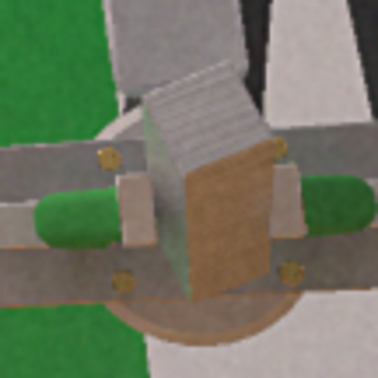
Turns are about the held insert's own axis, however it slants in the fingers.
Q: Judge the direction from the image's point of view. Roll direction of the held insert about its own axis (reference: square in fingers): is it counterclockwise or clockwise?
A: counterclockwise

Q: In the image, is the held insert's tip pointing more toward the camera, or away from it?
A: toward

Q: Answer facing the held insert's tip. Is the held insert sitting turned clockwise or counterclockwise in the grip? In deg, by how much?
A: counterclockwise, 20°

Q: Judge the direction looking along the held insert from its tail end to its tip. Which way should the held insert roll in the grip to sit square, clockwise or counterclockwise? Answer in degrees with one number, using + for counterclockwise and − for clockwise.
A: 20
